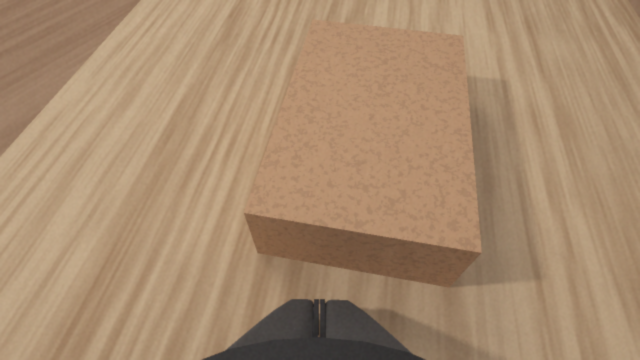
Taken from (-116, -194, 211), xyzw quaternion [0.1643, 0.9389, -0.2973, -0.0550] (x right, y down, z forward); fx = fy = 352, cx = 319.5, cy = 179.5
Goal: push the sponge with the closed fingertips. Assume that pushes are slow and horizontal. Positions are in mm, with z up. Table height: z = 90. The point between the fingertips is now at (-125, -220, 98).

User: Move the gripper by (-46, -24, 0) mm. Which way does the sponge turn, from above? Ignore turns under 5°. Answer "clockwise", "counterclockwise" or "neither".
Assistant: counterclockwise

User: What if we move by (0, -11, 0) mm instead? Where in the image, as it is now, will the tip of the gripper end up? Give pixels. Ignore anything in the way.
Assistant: (308, 286)

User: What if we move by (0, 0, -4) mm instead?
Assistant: (319, 321)
